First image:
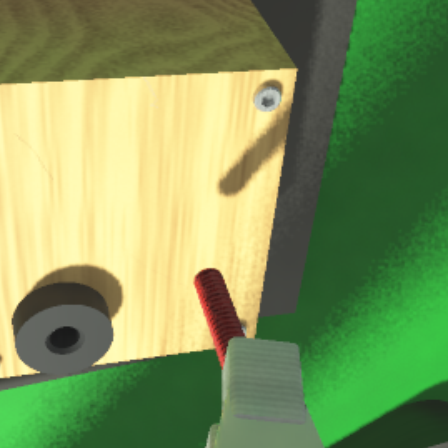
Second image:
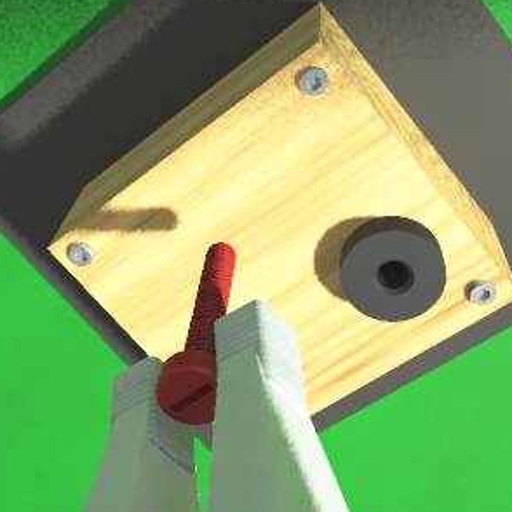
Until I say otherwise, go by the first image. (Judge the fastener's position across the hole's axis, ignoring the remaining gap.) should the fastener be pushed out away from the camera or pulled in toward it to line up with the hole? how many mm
pushed out away from the camera, 14.5 mm

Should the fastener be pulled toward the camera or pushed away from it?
pushed

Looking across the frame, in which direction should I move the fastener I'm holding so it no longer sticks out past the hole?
To the left.
